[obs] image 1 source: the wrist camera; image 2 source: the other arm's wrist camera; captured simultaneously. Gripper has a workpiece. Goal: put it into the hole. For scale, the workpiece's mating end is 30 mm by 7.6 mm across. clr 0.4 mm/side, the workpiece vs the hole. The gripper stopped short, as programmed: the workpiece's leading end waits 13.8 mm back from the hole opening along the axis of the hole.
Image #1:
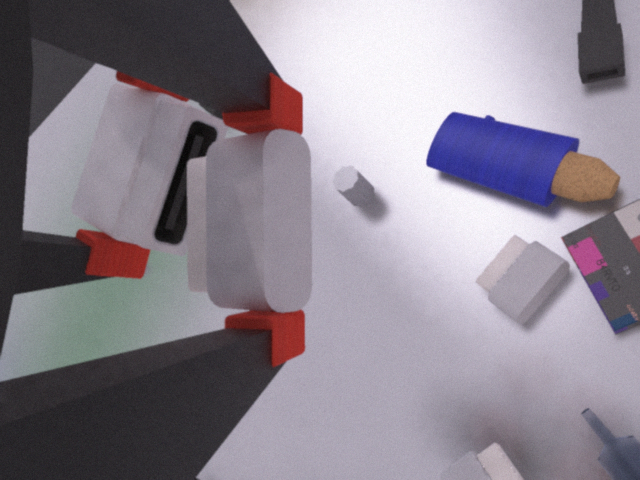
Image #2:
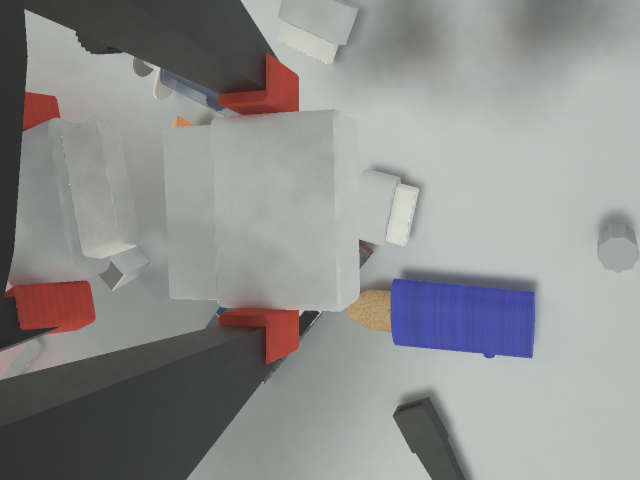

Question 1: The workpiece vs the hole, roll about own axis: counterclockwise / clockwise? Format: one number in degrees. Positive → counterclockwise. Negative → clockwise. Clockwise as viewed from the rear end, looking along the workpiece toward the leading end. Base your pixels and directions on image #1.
+11

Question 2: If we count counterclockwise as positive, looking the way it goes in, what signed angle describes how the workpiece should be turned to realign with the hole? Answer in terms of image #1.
-11°

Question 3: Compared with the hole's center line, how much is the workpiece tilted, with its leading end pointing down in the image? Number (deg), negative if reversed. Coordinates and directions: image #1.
+17

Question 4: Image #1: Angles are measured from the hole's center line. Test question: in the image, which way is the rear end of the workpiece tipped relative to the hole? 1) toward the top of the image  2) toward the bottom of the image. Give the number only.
1

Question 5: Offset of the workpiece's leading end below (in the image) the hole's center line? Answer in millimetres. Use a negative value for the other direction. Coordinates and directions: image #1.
+7.8

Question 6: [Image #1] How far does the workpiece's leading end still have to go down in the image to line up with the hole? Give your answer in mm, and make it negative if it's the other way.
-7.8

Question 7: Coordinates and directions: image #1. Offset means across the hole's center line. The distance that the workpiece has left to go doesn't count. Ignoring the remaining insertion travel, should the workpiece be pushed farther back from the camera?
Yes.

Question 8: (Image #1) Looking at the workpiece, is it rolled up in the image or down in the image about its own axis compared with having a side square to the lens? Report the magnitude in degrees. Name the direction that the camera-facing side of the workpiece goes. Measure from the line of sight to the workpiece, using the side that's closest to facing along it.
Up, 4°
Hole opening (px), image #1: (186, 183)
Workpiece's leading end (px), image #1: (200, 225)
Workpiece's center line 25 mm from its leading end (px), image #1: (276, 221)
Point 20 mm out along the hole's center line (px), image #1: (234, 202)
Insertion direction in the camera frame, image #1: [-0.68, -0.27, 0.68]
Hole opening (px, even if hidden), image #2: (182, 212)
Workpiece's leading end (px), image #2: (119, 179)
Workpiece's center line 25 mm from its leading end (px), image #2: (30, 214)
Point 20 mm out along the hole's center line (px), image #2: (103, 214)
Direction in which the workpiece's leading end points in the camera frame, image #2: [0.91, -0.29, -0.30]
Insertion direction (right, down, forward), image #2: [0.95, 0.00, -0.30]
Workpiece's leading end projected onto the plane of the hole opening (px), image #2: (175, 177)
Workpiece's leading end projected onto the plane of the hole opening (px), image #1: (169, 211)
